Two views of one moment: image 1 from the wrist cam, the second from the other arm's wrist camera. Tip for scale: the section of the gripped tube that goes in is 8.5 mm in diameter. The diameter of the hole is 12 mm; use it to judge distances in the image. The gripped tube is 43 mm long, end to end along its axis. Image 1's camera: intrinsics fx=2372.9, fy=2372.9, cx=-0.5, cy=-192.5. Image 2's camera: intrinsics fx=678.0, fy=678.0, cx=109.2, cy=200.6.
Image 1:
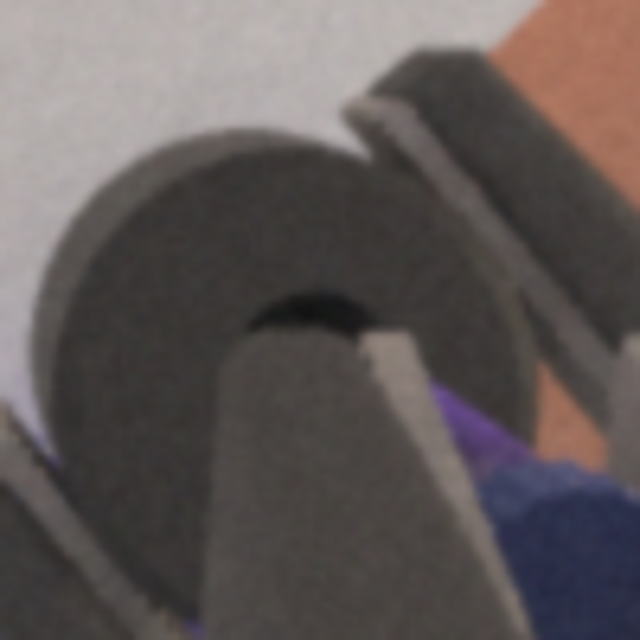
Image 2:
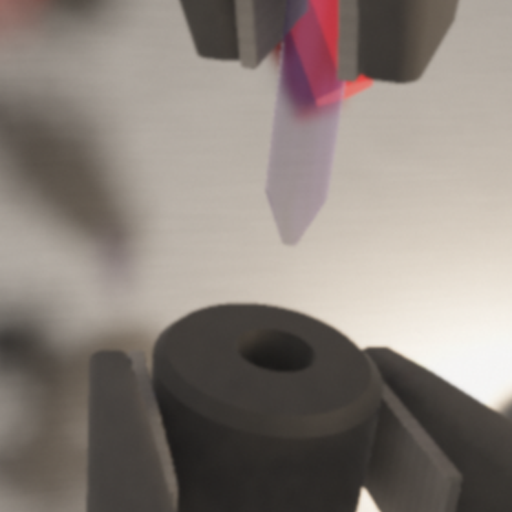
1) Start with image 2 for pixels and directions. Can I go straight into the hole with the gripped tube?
Yes. It's lined up and straight, so slide it straight in.
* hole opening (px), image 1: (316, 379)
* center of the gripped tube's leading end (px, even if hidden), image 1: (372, 425)
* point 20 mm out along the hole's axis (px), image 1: (381, 435)
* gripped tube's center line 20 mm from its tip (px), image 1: (454, 496)
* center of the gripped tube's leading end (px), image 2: (289, 242)
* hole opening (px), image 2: (275, 349)
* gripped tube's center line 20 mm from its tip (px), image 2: (307, 105)
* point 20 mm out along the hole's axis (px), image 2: (291, 228)
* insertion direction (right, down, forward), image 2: [-0.03, 0.94, 0.35]
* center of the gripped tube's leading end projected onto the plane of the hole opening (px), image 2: (274, 348)
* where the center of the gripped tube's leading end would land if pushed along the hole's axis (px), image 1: (315, 377)
